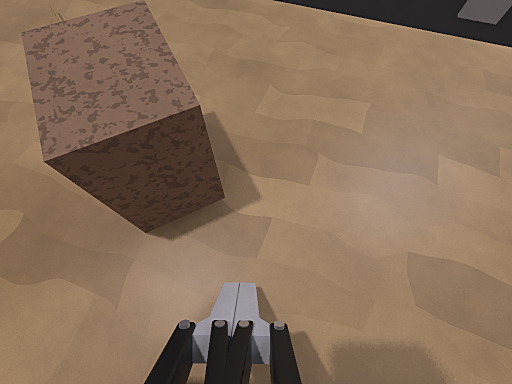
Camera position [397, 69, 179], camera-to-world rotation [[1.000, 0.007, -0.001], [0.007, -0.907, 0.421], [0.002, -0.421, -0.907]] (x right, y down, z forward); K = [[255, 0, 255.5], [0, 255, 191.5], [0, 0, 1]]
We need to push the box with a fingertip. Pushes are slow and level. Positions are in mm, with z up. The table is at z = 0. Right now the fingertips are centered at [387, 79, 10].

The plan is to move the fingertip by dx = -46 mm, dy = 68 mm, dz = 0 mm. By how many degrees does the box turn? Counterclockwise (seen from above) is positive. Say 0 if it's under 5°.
0

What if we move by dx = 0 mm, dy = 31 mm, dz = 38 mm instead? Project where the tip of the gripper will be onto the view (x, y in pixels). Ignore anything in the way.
[237, 224]
